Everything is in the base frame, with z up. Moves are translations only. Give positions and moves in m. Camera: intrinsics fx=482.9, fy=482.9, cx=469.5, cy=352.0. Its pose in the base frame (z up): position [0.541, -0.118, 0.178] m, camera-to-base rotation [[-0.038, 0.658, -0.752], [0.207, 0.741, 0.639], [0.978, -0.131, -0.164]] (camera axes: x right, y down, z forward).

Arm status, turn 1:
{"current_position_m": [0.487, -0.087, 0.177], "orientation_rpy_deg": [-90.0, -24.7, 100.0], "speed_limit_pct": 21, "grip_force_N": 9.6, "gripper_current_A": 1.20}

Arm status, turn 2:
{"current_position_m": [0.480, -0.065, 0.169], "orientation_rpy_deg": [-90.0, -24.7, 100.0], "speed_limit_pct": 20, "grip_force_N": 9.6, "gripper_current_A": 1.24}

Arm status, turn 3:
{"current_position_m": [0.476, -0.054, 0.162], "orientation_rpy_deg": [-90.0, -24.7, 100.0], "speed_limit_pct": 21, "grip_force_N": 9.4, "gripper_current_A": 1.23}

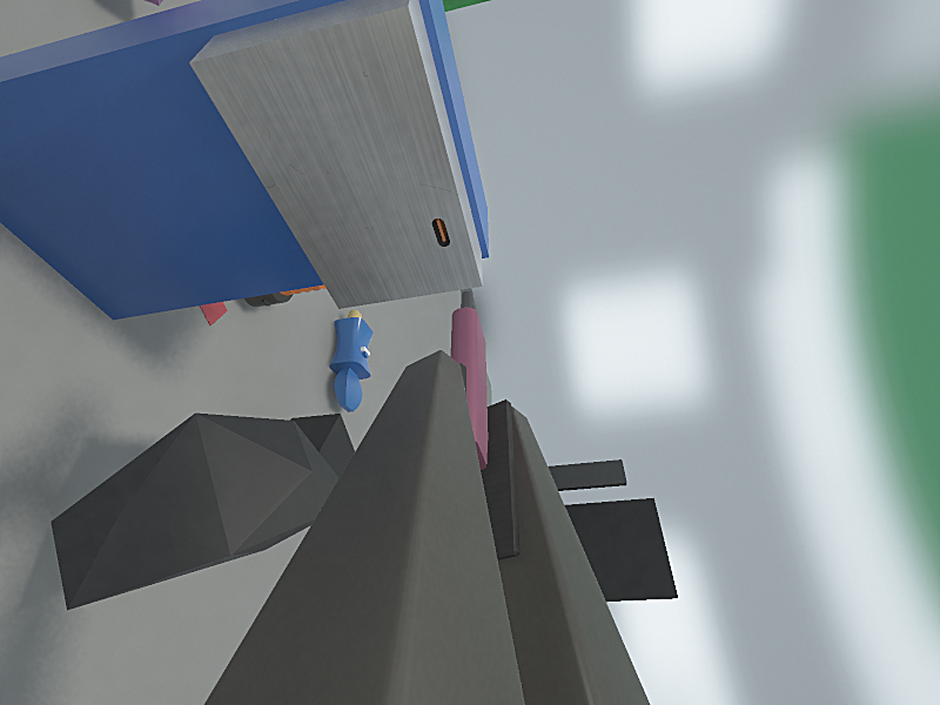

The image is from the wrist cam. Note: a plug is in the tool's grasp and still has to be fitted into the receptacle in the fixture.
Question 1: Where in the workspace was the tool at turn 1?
[0.487, -0.087, 0.177]

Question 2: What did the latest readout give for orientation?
[-90.0, -24.7, 100.0]
